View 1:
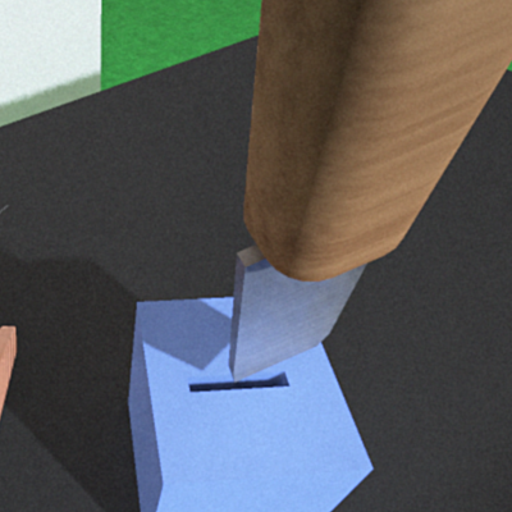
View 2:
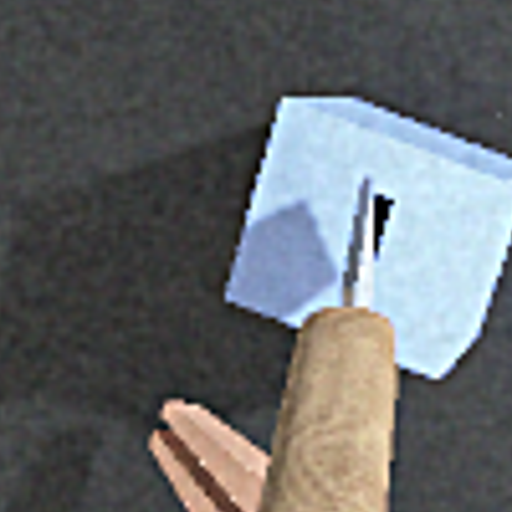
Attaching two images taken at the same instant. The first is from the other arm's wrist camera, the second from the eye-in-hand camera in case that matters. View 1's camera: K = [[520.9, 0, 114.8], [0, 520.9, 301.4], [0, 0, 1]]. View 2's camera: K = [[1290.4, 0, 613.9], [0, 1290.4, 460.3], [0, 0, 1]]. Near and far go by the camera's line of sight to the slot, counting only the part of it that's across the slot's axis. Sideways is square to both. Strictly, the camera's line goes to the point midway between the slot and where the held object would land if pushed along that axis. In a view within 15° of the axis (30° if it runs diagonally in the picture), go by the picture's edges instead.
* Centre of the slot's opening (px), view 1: (238, 381)
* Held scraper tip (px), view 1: (274, 362)
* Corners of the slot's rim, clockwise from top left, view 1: (186, 376), (284, 371), (290, 386), (190, 392)
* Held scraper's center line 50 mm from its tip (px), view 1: (316, 232)
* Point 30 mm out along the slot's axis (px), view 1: (273, 290)
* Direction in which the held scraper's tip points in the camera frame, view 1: [0.17, 0.42, 0.89]
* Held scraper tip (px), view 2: (369, 223)
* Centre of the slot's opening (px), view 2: (368, 249)
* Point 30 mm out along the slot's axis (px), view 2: (327, 269)
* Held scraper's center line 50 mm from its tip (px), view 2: (350, 345)
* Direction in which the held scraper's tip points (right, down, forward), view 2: [-0.10, -0.53, 0.84]
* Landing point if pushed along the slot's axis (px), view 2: (378, 220)
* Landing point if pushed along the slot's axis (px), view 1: (265, 380)
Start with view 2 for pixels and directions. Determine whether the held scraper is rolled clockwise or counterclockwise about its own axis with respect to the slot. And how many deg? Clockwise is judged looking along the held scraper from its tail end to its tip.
Counterclockwise, 16°
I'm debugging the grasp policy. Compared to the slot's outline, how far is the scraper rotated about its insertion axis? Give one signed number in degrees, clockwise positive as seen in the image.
-16°
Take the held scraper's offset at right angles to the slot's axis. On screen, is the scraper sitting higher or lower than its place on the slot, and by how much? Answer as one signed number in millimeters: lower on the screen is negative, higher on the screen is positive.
+5.7 mm
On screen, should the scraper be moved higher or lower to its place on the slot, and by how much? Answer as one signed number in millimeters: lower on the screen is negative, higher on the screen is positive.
-5.7 mm
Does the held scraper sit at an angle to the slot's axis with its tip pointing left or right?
Left
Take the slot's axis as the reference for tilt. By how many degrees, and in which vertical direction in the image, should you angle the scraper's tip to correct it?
16° down
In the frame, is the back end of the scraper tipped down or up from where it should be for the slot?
down
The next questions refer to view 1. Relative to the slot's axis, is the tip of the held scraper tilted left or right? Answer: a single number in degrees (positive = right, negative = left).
3
